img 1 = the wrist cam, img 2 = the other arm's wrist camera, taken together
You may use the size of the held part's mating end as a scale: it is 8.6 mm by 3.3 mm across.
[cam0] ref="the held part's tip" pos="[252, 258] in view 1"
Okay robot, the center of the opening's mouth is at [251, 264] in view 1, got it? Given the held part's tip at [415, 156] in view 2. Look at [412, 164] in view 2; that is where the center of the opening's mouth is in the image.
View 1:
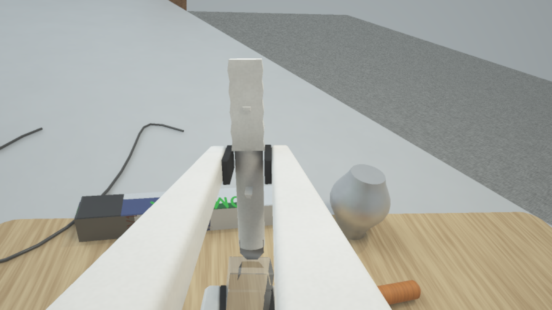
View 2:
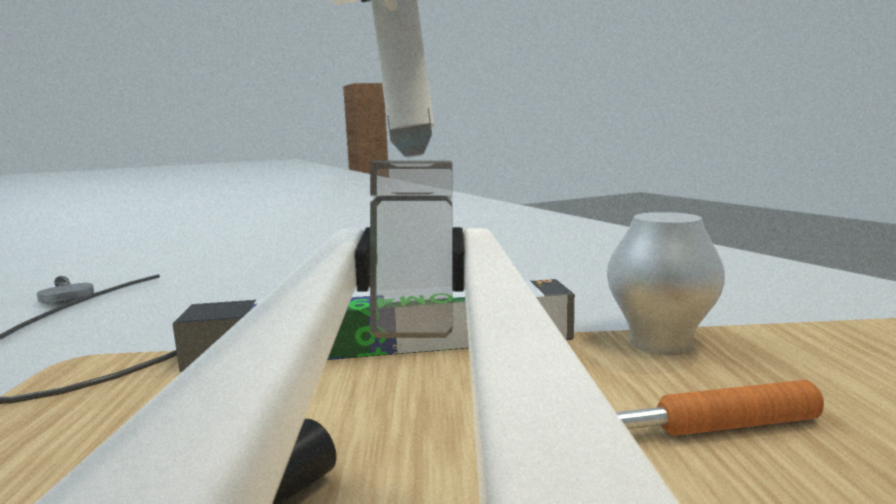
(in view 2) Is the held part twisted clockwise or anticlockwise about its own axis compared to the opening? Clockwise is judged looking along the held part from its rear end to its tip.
Clockwise
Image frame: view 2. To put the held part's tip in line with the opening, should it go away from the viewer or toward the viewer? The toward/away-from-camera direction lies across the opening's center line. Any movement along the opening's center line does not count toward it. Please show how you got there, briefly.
View 2: tip at [415, 156], opening at [412, 164]
View 1: tip at [252, 258], opening at [251, 264]
Let g be the gap along the axis, d the offset away from view 2's camera, and s the offset to the right in view 2
s ≈ 0.4 mm
In view 2 it looks 1.7 mm out along the axis: 0.99 g - 0.17 d = 1.7
In view 1 it looks 2.2 mm out along the axis: 0.82 g + 0.56 d + 0.13 s = 2.2
Solving: g = 1.9 mm, d = 1.1 mm
Answer: Toward
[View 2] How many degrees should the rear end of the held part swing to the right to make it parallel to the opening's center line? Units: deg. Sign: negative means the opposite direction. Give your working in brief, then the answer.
Tip at [415, 156]
20 mm back along its center line: [402, 59]
If it were straight, that would be at [415, 58]
The difference has a component of 13.0 px to the left
At about 4.9 px/mm, that's 13.0 / 4.9 = 2.7 mm
Its rear end leans asin(2.7 / 20) = 8° that way, so its tip points to the right
Answer: 8
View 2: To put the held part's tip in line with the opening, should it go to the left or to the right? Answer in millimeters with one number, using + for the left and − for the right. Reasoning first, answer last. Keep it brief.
Tip at [415, 156], opening at [412, 164]
Gap along the axis ≈ 1.9 mm
Pushed straight in, it lands at [415, 165]
Its miss has a component of 2.2 px to the right
Scale that way ≈ 4.94 px/mm
Offset = 2.2 / 4.94 = 0.4 mm
Answer: 0.4
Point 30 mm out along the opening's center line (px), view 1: [260, 189]
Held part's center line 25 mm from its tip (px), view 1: [250, 196]
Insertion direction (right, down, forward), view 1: [-0.12, 0.95, 0.30]
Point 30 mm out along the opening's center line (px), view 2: [413, 17]
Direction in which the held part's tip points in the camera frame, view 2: [0.13, 0.99, -0.02]
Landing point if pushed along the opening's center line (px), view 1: [251, 262]
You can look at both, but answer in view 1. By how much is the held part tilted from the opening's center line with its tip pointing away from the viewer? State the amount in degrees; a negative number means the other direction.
1
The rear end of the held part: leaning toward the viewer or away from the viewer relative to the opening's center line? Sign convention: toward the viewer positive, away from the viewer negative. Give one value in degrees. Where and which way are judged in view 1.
1
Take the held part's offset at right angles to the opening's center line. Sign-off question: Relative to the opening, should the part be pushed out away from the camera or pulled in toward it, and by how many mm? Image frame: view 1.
In toward the camera, 1.1 mm
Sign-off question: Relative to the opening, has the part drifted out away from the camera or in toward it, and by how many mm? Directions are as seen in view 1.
Out away from the camera, 1.1 mm
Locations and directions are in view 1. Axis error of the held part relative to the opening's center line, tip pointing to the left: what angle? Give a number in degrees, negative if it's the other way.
-8
